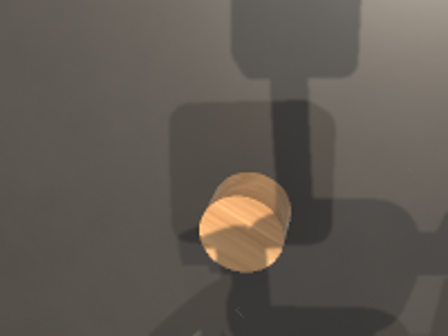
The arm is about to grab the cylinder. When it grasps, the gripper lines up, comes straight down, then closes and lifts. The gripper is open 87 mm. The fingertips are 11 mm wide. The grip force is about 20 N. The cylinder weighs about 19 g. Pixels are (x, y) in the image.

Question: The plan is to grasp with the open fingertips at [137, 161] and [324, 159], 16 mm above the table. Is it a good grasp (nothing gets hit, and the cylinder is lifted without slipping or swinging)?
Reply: No
